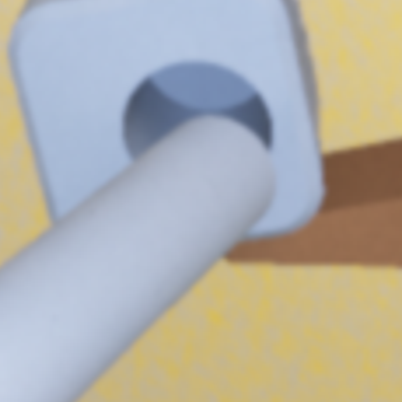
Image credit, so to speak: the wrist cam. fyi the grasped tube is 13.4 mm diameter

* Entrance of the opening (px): (196, 130)
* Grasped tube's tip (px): (218, 173)
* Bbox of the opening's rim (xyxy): [122, 60, 272, 197]
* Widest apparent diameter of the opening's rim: 152 px
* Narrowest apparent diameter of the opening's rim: 136 px
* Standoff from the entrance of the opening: 3 mm
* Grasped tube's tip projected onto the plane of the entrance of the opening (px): (219, 163)

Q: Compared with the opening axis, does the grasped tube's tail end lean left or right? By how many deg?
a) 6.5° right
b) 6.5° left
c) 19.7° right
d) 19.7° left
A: d

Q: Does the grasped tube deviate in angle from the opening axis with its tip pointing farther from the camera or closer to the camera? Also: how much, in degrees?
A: Farther, 0.5°

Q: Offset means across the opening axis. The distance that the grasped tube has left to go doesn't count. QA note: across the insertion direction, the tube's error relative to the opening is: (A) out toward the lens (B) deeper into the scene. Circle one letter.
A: B

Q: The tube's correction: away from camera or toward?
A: Toward the camera.
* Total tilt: 19.7°
